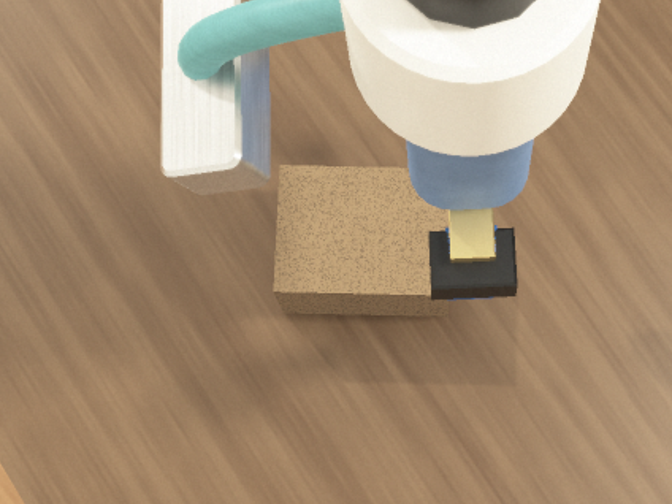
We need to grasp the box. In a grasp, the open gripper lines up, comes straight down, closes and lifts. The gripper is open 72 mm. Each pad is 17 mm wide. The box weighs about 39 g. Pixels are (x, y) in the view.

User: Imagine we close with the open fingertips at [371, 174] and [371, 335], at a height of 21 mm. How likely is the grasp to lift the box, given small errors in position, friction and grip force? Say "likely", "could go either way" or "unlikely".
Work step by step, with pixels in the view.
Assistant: Way in: clear.
The fingers overlap it by 18 mm from their tips.
Width at the pads: 55 mm
Once gripped, the pads press on it head-on.
Weight: about 39 g
Center of mass: [365, 242], 3 mm horizontally from the middle of where it's gripped
The pads can hold that.
Answer: likely
